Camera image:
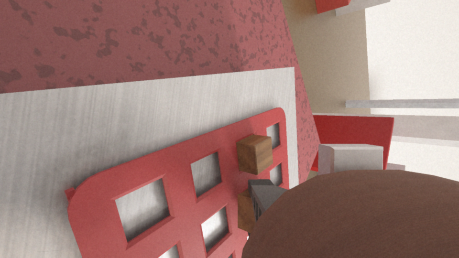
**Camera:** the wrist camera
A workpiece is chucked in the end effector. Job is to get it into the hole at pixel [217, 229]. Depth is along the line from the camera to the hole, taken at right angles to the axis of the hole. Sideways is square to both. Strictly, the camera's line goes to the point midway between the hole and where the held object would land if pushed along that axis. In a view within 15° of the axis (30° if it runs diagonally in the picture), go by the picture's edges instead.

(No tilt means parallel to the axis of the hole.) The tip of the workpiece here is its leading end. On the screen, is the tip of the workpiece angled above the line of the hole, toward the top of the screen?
No

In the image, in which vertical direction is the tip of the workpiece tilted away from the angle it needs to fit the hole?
Down

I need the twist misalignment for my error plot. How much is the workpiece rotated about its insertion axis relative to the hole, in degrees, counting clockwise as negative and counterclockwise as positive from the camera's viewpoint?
-14°

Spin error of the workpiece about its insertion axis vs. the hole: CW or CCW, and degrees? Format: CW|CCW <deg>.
CW 14

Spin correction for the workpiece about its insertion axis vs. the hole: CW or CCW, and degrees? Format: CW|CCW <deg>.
CCW 14

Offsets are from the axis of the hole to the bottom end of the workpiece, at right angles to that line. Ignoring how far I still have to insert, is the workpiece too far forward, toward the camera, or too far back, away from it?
It's too far back.

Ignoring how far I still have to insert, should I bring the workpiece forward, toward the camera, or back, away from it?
I should bring it forward.

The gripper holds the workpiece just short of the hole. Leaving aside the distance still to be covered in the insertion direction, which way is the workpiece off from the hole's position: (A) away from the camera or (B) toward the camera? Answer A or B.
A

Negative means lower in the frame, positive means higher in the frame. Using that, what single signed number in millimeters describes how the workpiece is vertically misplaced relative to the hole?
+23.3 mm
